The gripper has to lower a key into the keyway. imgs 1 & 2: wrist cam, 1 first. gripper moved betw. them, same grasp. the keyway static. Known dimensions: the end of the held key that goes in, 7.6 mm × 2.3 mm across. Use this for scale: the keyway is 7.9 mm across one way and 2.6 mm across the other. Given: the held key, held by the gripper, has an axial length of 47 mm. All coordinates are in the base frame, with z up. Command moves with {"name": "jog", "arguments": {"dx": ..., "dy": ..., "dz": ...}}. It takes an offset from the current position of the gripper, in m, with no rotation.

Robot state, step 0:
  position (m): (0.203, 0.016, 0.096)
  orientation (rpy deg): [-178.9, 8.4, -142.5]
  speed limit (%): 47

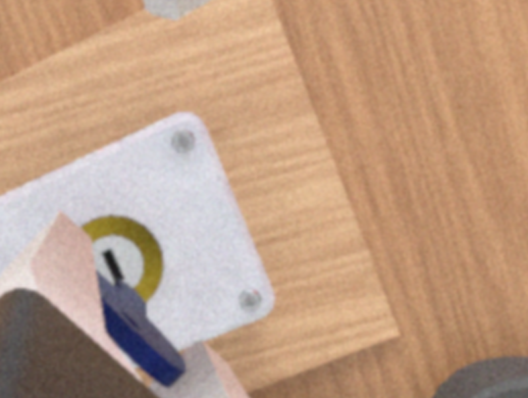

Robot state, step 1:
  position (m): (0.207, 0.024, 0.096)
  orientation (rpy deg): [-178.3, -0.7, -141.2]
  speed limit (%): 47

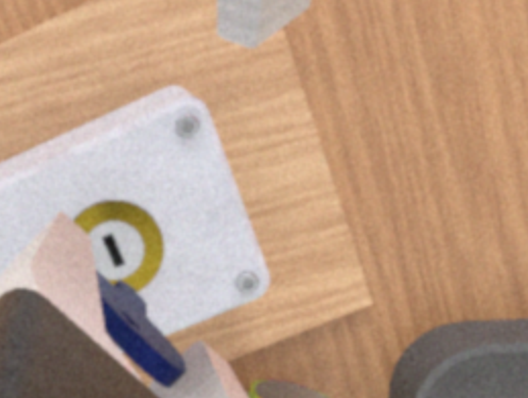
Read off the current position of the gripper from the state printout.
(0.207, 0.024, 0.096)

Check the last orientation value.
[-178.3, -0.7, -141.2]
